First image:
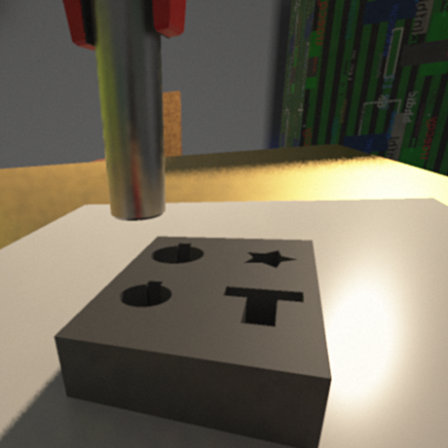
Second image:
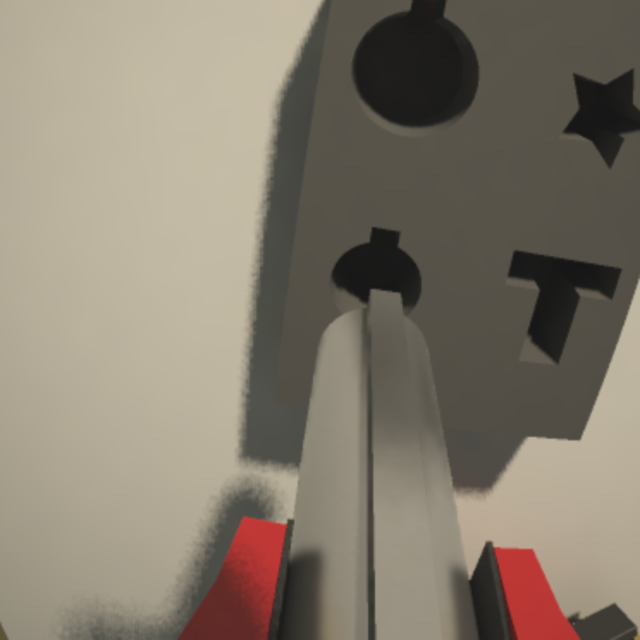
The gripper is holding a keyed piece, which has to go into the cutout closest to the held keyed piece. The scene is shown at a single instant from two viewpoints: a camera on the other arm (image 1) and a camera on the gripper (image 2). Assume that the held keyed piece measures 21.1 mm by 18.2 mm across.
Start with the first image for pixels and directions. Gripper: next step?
It's lined up and straight, so guide it straight in.
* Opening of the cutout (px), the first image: [145, 294]
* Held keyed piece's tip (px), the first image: [138, 214]
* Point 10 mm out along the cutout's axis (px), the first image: [143, 269]
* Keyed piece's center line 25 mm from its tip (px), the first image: [133, 131]
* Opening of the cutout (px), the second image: [375, 285]
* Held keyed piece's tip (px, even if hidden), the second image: [372, 353]
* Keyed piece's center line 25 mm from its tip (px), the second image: [374, 447]
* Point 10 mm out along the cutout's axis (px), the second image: [375, 305]
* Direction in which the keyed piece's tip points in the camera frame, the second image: [-0.02, -0.31, 0.95]
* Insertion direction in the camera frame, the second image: [0.00, -0.31, 0.95]
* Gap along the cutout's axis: 29.5 mm
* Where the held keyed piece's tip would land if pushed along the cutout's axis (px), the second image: [374, 284]
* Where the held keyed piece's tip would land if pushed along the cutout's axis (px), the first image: [144, 294]
